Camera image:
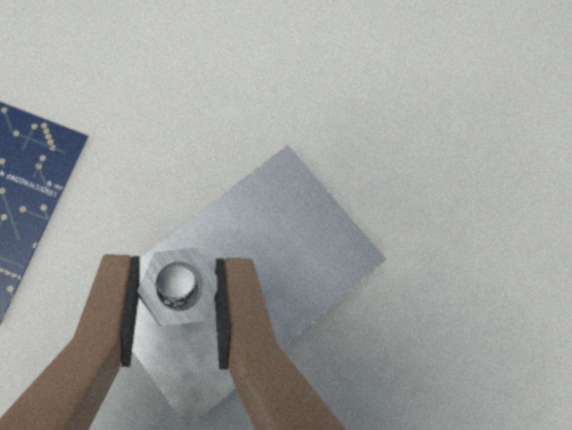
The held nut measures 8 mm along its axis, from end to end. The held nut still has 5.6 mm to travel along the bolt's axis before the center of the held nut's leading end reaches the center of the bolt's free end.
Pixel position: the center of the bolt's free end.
(175, 278)
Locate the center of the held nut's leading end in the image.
(175, 289)
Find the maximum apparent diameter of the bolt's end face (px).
40
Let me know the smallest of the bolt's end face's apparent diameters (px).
39
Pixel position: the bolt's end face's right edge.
(194, 278)
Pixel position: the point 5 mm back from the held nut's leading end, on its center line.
(177, 287)
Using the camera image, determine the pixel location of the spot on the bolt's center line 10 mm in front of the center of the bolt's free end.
(175, 274)
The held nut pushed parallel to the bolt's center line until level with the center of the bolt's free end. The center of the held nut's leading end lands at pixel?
(175, 290)
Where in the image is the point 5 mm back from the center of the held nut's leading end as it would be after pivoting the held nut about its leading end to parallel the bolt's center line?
(175, 287)
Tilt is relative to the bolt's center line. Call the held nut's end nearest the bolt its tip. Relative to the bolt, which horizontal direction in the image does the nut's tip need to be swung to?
Right
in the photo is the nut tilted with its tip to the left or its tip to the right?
left
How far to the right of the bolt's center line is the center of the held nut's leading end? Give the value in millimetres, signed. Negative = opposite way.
0
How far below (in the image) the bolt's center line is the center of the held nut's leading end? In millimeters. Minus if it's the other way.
3
